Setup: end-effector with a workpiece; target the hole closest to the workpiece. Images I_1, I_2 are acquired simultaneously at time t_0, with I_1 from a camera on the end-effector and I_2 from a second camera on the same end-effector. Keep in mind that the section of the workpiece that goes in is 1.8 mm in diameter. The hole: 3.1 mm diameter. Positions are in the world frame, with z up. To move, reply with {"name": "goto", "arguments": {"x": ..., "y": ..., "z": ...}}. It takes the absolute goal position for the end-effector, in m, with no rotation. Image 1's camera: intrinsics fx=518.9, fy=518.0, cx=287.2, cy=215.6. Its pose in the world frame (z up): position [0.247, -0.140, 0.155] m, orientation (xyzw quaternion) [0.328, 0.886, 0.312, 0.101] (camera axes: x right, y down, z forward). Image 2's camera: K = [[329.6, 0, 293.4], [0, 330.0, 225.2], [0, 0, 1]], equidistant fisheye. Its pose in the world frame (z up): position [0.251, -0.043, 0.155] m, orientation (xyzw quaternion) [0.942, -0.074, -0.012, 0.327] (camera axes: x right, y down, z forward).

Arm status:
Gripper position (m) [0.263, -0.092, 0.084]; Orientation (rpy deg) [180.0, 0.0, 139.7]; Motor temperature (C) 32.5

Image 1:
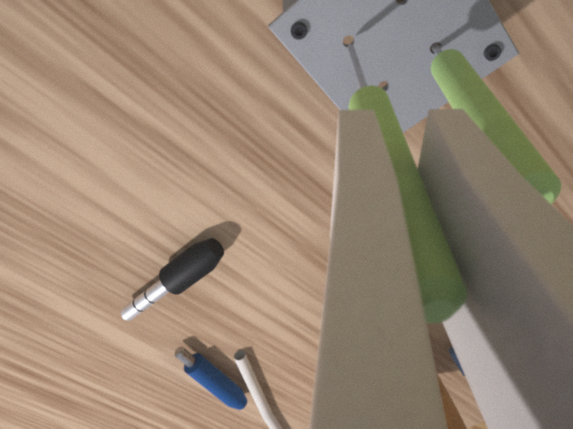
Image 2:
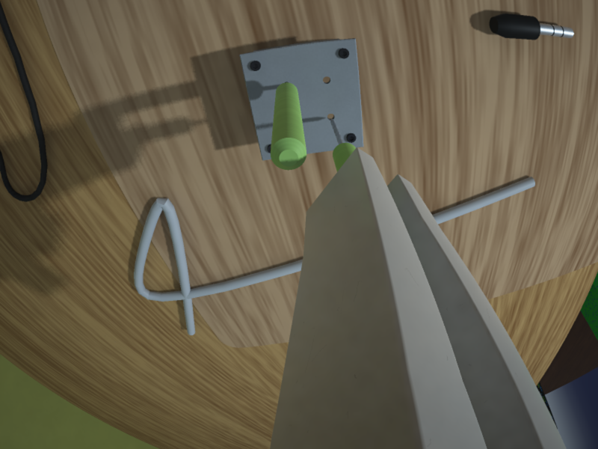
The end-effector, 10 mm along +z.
{"name": "goto", "arguments": {"x": 0.263, "y": -0.092, "z": 0.094}}
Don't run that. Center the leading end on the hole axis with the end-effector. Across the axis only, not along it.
{"name": "goto", "arguments": {"x": 0.263, "y": -0.092, "z": 0.084}}
